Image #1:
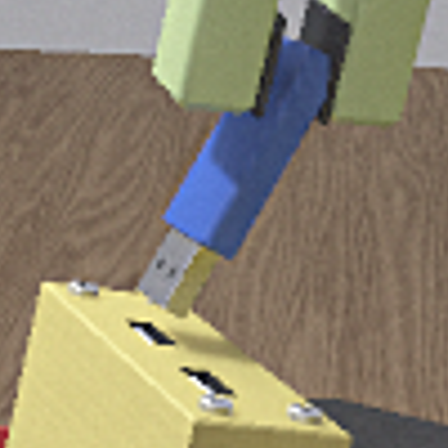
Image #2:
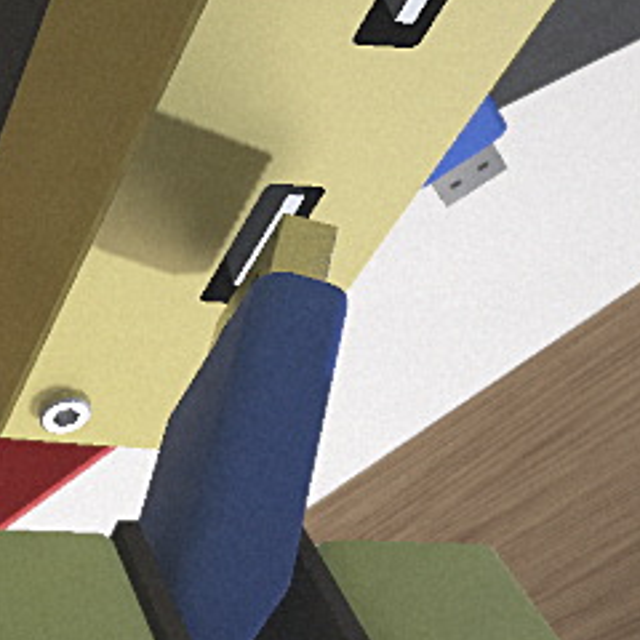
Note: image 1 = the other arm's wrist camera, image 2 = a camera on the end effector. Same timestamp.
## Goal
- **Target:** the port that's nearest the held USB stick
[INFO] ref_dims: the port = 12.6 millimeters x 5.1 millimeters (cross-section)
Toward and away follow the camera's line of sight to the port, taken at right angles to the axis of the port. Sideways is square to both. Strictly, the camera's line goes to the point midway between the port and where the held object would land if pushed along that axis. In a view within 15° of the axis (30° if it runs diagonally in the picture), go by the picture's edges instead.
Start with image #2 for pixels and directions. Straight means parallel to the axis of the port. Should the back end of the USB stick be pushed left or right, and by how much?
Right, 16°

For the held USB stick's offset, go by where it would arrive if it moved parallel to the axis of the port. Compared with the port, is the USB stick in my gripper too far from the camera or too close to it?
It's too close to the camera.

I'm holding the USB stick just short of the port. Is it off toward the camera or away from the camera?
It's off toward the camera.
